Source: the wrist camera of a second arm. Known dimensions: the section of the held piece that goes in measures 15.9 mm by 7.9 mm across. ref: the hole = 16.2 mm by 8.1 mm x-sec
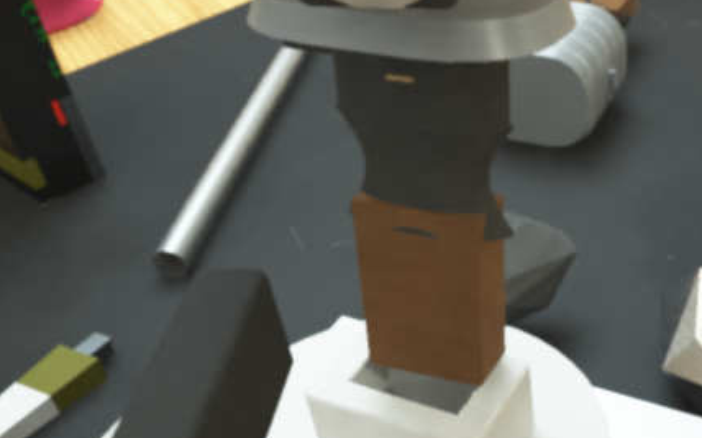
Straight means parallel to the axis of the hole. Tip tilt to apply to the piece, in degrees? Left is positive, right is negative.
-5°
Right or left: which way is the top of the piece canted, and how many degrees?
Right, 5 degrees
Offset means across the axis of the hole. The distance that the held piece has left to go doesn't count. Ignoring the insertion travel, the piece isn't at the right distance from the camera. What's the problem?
It's too far from the camera.
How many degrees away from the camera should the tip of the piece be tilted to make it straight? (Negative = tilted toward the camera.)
8°
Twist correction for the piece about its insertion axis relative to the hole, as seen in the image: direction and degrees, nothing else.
clockwise 6°
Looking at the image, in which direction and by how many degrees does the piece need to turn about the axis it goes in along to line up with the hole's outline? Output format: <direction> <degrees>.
clockwise 6
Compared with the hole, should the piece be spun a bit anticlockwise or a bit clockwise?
clockwise
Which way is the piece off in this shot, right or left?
It's off to the right.
